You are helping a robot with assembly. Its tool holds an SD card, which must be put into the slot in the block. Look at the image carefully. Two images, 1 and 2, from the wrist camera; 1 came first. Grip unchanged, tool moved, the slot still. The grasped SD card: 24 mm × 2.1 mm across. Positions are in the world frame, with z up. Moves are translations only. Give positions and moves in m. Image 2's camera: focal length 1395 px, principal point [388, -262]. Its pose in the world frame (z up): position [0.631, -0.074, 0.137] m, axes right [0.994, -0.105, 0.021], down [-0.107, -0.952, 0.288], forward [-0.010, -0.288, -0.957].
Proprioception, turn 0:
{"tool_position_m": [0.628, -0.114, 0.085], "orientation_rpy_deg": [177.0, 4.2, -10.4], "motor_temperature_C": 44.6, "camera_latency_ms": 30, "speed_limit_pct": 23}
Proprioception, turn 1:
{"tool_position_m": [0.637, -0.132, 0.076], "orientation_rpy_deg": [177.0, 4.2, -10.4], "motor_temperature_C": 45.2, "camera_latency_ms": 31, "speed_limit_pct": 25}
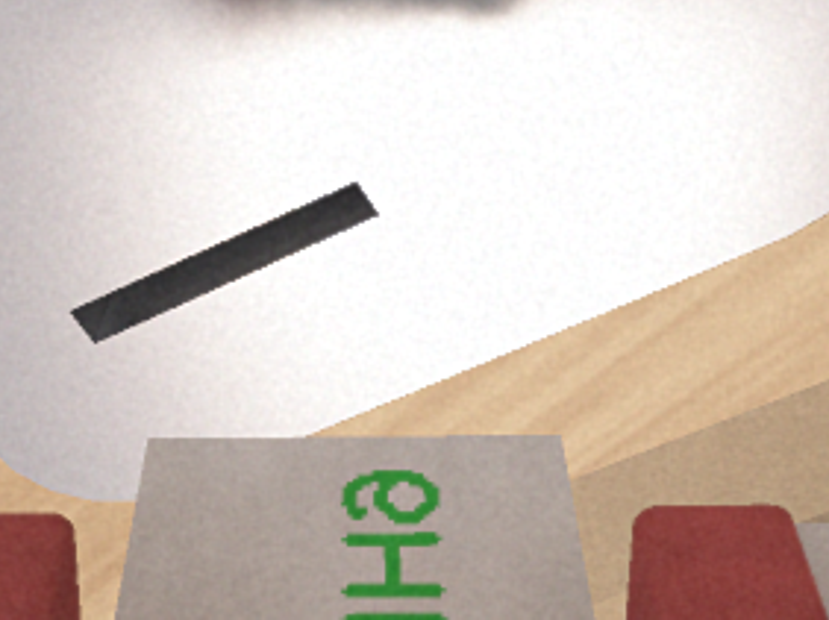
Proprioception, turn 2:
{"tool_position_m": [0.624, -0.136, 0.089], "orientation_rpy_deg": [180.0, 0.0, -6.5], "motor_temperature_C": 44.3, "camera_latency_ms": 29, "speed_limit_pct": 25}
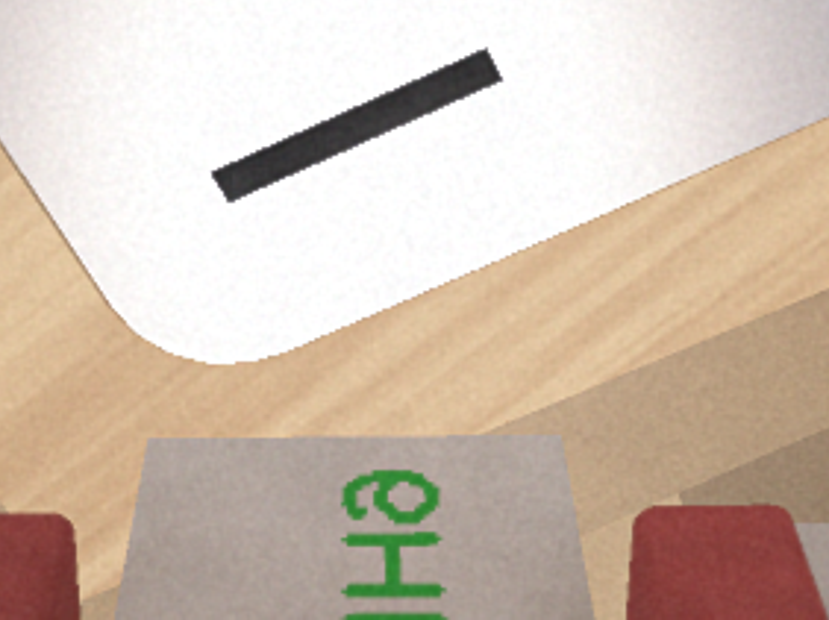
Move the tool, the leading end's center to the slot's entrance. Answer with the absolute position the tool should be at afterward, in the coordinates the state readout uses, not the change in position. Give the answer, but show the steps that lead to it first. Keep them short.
Now at [0.624, -0.136, 0.089]
Move by [0.000, 0.000, -0.034]
x: 0.624 + 0.000 = 0.624
y: -0.136 + 0.000 = -0.136
z: 0.089 - 0.034 = 0.055
Answer: [0.624, -0.136, 0.055]
